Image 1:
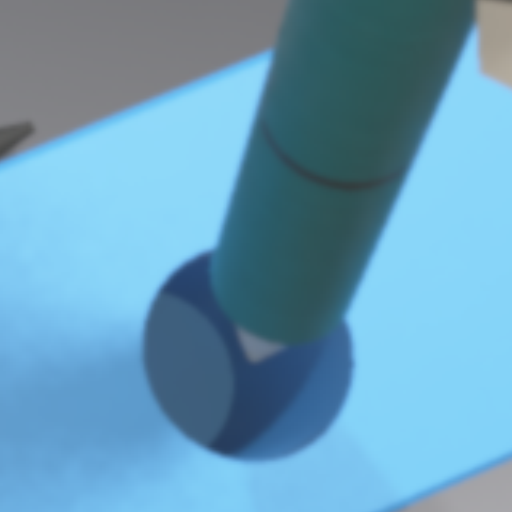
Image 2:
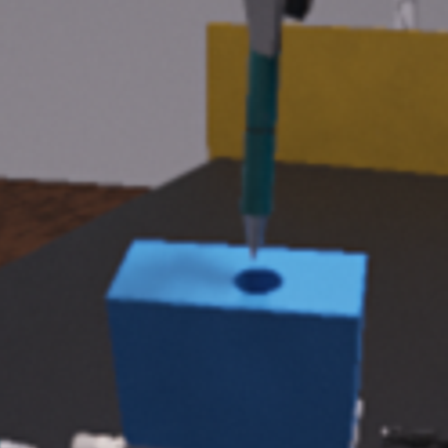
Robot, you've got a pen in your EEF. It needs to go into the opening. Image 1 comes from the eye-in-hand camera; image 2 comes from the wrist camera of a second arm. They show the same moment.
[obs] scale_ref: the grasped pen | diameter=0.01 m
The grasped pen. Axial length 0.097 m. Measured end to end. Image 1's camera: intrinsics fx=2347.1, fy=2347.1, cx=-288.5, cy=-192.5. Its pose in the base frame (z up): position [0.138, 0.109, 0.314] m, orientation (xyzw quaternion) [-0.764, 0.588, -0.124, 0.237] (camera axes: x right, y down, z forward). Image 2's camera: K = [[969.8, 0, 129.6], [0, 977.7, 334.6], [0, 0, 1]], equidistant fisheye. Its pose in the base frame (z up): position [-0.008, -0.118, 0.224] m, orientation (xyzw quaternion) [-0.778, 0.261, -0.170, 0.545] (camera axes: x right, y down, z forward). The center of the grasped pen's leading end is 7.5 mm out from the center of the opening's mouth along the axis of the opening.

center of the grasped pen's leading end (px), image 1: (253, 355)
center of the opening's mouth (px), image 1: (248, 351)
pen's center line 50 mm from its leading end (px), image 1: (365, 50)
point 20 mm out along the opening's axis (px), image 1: (313, 334)
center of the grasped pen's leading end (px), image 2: (253, 260)
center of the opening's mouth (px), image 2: (258, 280)
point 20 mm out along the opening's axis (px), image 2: (256, 226)
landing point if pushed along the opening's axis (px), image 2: (253, 280)
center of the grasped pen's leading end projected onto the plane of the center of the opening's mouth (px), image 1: (231, 360)
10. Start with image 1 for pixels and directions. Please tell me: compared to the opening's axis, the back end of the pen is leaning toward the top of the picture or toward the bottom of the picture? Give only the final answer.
up
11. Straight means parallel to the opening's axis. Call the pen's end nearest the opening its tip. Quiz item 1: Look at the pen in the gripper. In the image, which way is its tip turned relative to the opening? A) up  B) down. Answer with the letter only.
B
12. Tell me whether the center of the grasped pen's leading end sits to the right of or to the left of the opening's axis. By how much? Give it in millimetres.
left, 1.3 mm
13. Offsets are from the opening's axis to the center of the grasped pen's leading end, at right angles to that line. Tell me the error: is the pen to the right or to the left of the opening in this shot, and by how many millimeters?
To the left, 1.3 millimeters
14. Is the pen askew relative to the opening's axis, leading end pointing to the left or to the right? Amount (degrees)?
right, 4°
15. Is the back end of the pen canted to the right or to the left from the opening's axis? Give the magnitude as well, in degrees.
left, 4°
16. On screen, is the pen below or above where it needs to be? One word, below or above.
below
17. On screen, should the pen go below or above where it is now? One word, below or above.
above
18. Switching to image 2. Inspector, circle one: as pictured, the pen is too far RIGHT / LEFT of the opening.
Left
